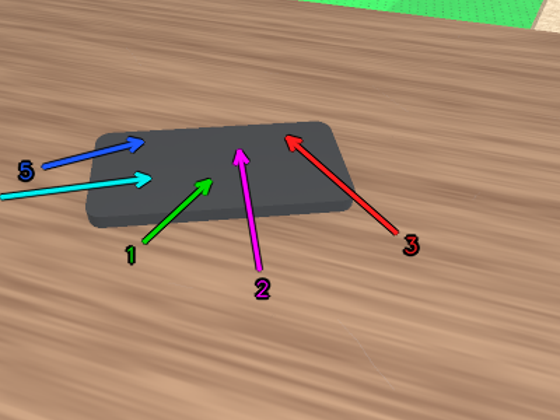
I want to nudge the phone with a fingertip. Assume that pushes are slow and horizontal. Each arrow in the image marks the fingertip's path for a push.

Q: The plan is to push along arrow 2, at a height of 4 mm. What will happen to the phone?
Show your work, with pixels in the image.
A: The push goes from (259, 269) to (239, 151).
In the image, it goes mostly up.
The center of mass is at (218, 169).
The push's line passes right of the center of mass.
Pushing up, right of the center of mass, turns it counterclockwise.
Answer: It slides, and turns counterclockwise by about 30° (seen from above).
